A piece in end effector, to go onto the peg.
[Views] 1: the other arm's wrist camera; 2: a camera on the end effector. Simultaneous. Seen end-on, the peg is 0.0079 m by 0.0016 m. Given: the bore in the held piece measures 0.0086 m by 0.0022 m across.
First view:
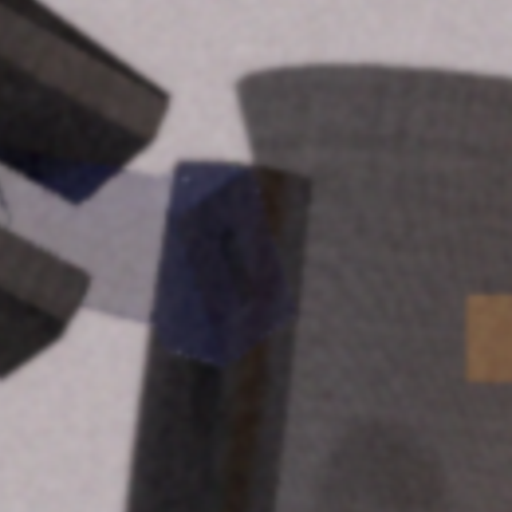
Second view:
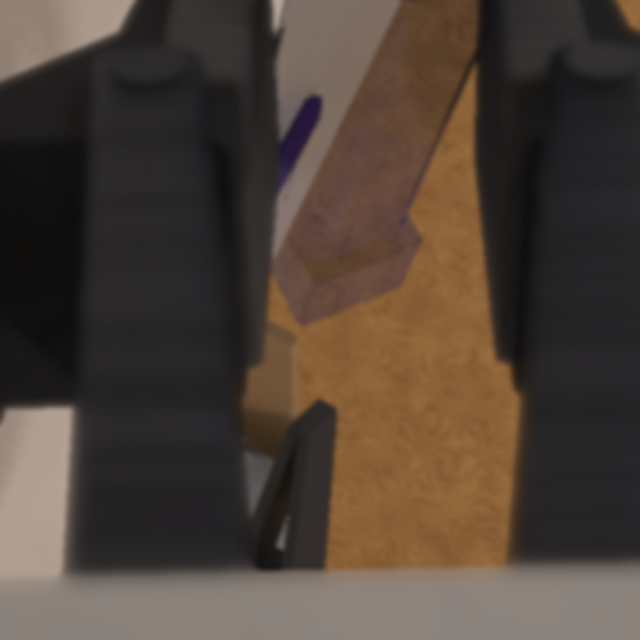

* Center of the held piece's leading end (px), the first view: (237, 268)
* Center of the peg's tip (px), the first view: (472, 338)
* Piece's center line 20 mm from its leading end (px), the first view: (116, 241)
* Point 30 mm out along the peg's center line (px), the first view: (251, 338)
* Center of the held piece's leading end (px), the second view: (311, 231)
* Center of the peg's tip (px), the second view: (266, 325)
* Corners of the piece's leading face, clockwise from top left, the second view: (219, 176), (322, 139), (403, 286), (299, 330)
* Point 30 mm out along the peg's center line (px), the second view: (260, 182)
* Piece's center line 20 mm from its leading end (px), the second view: (346, 127)
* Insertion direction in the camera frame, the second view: [-0.07, 0.58, 0.81]
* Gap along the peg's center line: 0.030 m
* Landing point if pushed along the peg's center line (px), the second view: (310, 369)
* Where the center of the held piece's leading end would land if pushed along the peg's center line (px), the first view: (457, 260)
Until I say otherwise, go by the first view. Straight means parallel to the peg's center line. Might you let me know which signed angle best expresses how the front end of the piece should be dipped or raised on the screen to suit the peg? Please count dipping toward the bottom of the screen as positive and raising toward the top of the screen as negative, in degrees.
-9.6°
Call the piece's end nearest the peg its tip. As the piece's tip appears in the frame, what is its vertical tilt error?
Tip tilted down
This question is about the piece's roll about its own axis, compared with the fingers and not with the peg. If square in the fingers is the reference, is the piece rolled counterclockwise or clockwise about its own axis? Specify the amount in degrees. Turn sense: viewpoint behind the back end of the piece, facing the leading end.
Counterclockwise, 27.3 deg
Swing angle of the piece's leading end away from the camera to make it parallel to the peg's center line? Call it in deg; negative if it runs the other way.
1.0
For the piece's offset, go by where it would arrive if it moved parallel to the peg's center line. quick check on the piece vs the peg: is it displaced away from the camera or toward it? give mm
toward the camera, 2 mm
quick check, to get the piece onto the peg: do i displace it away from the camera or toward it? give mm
away from the camera, 2 mm
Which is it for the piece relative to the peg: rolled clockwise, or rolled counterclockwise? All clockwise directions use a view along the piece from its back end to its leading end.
Clockwise
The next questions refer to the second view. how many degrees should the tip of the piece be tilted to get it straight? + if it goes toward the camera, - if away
+4.7°
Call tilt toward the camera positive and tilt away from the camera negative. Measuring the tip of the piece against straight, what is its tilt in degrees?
-4.7°
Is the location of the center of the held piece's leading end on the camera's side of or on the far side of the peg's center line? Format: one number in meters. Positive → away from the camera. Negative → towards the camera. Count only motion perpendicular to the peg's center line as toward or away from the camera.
-0.006
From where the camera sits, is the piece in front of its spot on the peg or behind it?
in front
